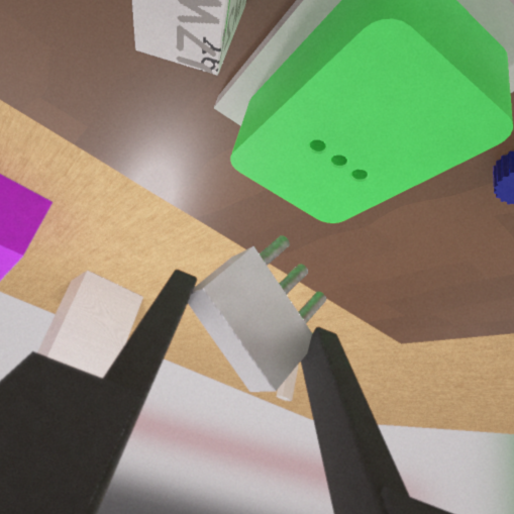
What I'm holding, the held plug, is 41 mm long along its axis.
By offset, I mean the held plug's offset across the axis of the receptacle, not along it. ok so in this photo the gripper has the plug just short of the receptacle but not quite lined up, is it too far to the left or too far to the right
too far to the left

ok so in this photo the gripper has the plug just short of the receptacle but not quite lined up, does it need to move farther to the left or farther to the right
farther to the right

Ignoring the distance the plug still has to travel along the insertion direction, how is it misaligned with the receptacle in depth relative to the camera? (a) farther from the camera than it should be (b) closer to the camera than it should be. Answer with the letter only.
b

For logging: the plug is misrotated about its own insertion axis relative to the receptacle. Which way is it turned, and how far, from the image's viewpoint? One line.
clockwise 3 degrees

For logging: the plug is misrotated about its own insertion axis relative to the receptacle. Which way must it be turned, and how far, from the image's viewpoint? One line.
counterclockwise 3 degrees

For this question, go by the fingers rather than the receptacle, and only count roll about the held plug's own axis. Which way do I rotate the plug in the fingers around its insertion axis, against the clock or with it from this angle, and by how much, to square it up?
Against the clock, 23°

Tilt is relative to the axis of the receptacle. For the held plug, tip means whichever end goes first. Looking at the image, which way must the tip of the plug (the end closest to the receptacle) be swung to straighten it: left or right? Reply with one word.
left

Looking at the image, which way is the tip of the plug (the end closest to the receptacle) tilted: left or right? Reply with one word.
right

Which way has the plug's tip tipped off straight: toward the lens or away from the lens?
Away from the lens, by 20°.

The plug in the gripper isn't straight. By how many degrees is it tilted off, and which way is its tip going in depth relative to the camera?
20°, tip away from the camera
